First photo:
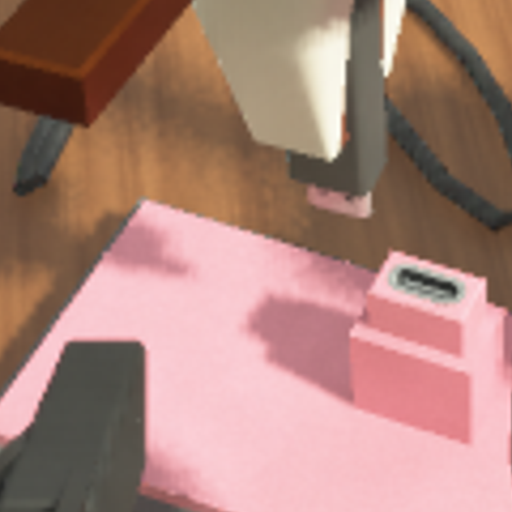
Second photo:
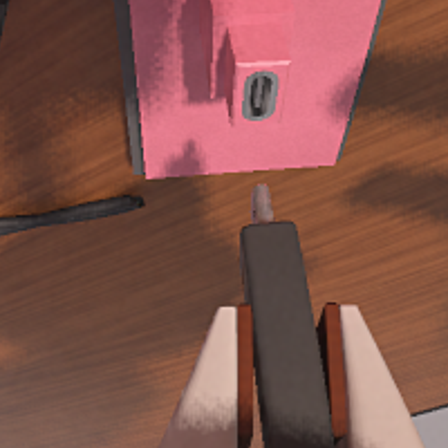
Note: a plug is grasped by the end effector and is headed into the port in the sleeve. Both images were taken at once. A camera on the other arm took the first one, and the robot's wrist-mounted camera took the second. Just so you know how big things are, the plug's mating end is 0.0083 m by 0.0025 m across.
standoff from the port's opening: 10 mm
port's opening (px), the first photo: (426, 284)
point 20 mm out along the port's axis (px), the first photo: (424, 181)
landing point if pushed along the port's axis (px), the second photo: (249, 147)

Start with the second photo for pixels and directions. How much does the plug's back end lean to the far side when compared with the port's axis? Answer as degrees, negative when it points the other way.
0
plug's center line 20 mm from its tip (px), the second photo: (279, 323)
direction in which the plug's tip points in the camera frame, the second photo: [-0.05, -0.86, 0.50]
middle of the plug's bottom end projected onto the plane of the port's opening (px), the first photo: (344, 254)
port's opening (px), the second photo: (260, 96)

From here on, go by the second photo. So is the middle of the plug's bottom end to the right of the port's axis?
no

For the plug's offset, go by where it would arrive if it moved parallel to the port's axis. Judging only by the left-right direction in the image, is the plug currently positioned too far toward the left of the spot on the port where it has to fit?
Yes

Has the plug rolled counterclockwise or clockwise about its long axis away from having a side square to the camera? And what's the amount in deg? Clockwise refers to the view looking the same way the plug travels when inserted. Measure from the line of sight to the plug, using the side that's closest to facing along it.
8 degrees clockwise

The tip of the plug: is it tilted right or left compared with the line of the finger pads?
left

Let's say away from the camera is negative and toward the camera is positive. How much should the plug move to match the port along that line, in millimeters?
+12 mm
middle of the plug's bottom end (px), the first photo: (341, 206)
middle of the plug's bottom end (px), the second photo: (258, 199)

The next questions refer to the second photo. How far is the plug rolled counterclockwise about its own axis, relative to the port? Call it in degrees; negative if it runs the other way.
3
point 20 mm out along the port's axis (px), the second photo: (285, 216)

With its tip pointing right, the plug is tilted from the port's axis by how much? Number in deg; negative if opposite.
0
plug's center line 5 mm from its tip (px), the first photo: (339, 179)

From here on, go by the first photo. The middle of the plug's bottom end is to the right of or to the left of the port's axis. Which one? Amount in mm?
10 mm left

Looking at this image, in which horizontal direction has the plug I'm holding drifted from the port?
To the left.
